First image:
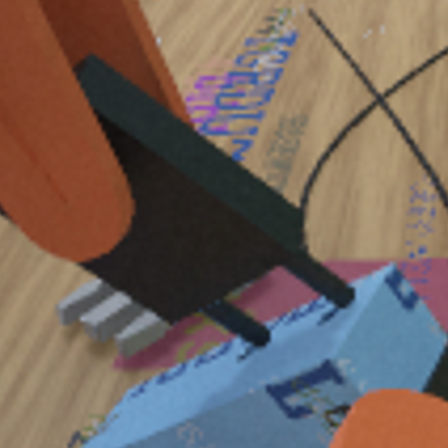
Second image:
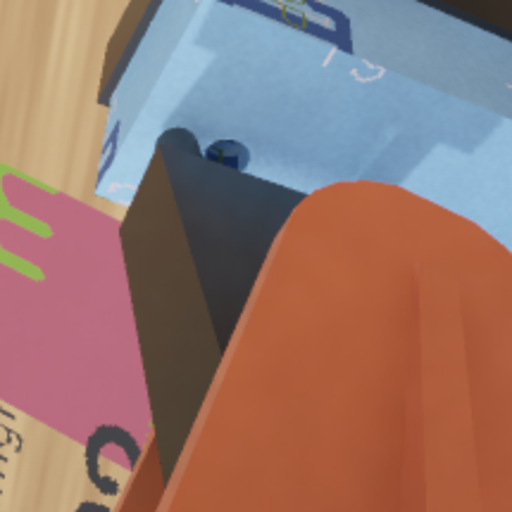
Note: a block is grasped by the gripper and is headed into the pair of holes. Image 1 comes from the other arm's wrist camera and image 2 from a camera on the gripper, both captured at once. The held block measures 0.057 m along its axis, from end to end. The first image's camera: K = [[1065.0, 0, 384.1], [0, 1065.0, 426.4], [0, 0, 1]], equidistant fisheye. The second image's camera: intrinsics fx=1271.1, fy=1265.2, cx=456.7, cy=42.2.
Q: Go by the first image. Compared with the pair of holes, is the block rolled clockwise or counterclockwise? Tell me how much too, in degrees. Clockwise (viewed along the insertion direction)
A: 0 deg
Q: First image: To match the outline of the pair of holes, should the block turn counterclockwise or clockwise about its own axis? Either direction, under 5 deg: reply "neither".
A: neither
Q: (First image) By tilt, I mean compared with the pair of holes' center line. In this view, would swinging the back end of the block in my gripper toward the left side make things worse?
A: Yes
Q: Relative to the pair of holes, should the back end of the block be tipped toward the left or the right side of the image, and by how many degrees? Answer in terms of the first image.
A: Toward the right side, 15 degrees
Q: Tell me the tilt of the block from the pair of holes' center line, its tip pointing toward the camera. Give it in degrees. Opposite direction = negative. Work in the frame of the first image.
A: -15
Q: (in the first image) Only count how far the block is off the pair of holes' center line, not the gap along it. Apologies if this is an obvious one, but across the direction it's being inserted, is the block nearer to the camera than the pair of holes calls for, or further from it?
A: nearer
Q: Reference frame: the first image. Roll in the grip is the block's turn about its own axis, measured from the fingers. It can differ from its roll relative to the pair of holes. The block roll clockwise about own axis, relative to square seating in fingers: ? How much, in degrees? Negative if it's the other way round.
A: 0
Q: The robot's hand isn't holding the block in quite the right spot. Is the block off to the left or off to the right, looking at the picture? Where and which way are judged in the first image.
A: It's off to the right.
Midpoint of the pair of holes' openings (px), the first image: (286, 334)
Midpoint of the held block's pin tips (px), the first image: (305, 320)
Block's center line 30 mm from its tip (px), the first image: (166, 223)
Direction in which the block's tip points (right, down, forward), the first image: [0.67, 0.45, 0.59]
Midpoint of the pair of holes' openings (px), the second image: (316, 190)
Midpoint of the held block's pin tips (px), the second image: (269, 177)
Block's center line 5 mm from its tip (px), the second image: (278, 196)
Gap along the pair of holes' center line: 1 mm
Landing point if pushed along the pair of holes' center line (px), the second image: (269, 172)
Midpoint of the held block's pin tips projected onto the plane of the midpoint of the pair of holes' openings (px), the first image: (308, 324)
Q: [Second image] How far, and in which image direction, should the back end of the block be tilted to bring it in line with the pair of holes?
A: 11° to the left
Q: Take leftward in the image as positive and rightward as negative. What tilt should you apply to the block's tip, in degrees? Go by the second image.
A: -11°
